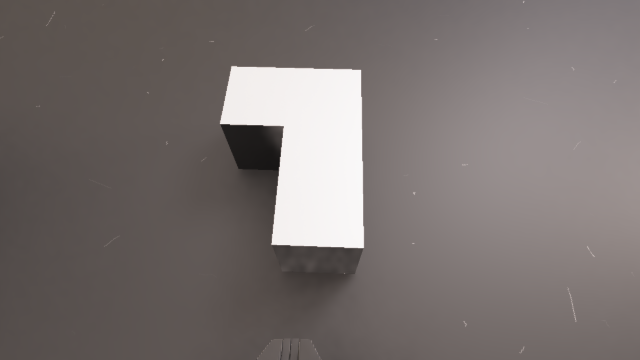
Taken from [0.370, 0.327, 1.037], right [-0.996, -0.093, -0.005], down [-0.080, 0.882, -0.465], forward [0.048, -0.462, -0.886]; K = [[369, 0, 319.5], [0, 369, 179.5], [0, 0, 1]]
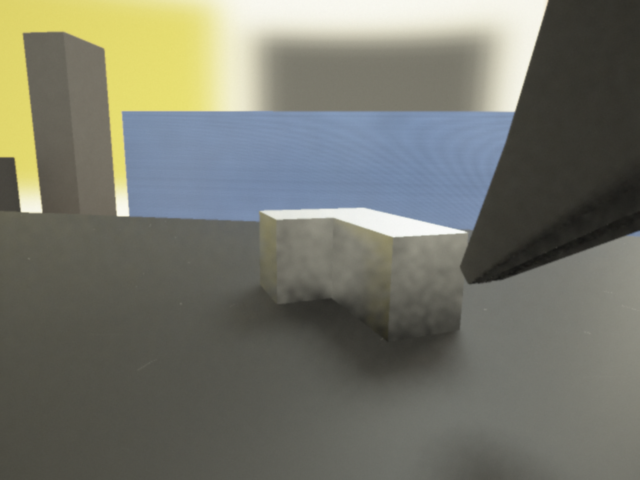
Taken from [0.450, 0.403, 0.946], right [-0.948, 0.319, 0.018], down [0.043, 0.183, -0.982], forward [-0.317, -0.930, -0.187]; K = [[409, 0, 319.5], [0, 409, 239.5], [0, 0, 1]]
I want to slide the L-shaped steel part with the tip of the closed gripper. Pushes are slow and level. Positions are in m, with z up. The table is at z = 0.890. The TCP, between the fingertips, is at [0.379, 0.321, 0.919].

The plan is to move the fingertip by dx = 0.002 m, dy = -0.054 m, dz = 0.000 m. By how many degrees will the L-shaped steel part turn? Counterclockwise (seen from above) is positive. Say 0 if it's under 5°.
0
